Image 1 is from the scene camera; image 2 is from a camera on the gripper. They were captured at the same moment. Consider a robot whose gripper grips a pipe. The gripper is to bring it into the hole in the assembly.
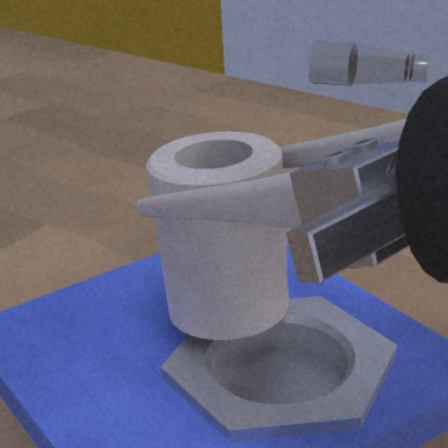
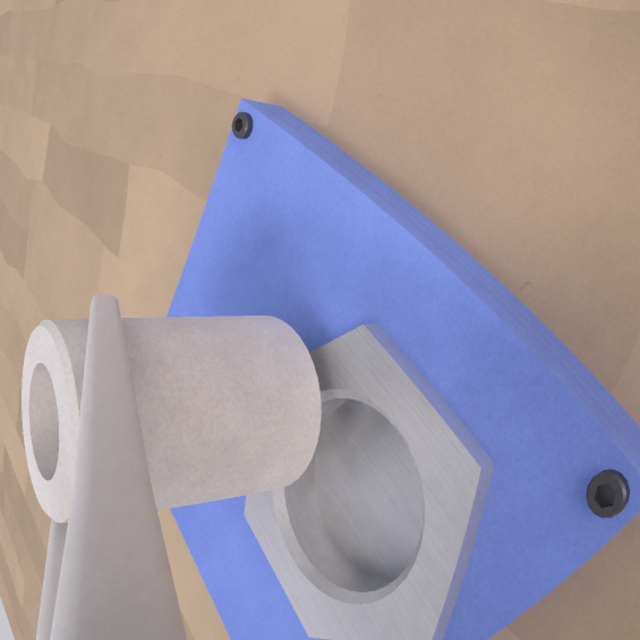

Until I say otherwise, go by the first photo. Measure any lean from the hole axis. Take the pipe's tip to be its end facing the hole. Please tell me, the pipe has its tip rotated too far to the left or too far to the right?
Too far to the right.

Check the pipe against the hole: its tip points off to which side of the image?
Right

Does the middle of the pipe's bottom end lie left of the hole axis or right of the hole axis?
left

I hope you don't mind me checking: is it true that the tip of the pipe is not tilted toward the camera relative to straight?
No

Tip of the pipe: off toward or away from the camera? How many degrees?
Toward, 2°

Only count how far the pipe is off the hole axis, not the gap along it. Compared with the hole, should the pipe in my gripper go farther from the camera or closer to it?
It should go closer to the camera.

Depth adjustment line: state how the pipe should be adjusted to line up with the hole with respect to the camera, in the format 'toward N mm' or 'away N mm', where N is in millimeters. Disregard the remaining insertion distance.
toward 23.0 mm
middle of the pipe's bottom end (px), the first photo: [228, 306]
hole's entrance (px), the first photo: [279, 355]
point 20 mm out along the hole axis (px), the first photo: [278, 299]
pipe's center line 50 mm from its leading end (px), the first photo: [213, 155]
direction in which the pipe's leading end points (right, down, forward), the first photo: [0.09, 0.80, 0.59]
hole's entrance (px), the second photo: [338, 499]
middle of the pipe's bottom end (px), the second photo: [265, 402]
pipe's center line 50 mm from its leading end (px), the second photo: [45, 421]
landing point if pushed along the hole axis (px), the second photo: [277, 400]
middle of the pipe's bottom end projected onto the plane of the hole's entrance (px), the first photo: [229, 315]

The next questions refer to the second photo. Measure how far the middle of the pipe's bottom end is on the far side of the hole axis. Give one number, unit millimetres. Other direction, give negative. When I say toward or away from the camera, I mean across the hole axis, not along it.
14.5

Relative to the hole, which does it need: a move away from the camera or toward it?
toward
